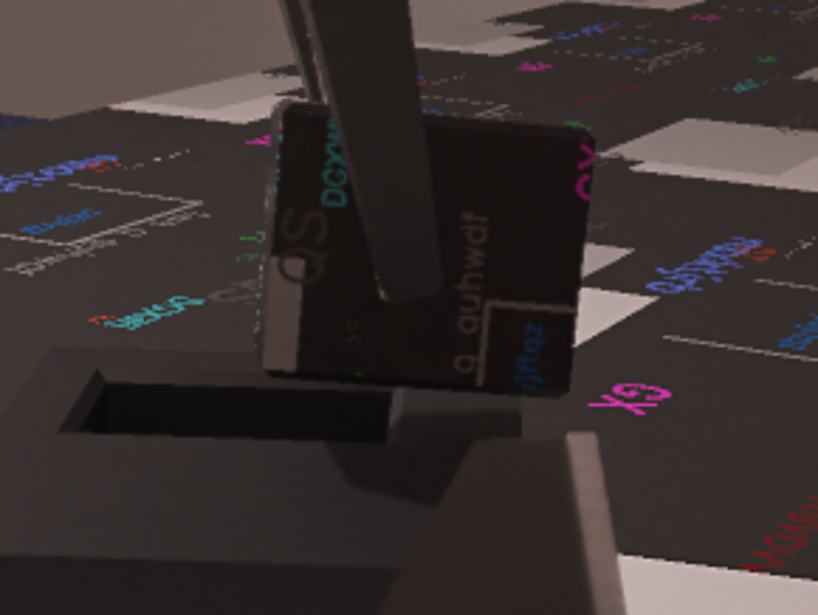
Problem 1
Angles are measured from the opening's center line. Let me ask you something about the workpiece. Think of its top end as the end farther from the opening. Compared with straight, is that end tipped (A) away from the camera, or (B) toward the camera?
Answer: A

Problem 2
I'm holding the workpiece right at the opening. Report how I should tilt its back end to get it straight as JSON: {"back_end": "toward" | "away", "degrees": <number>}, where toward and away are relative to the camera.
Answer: {"back_end": "toward", "degrees": 9}

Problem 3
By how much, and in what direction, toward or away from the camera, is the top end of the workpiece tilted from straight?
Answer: 9° away from the camera

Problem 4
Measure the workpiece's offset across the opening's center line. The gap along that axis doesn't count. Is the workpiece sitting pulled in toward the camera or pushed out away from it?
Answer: Pulled in toward the camera, 6.8 mm.

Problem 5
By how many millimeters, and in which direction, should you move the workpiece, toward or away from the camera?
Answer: 6.8 mm away from the camera

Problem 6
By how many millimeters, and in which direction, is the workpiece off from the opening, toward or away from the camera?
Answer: 6.8 mm toward the camera

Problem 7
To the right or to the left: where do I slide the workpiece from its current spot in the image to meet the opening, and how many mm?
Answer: To the left, 15.4 mm

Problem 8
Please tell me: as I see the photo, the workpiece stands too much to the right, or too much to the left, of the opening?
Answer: Too much to the right

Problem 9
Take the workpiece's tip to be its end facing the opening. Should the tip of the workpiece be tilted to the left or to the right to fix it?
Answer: The tip should be tilted to the right.

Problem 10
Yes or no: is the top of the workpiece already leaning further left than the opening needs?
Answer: no
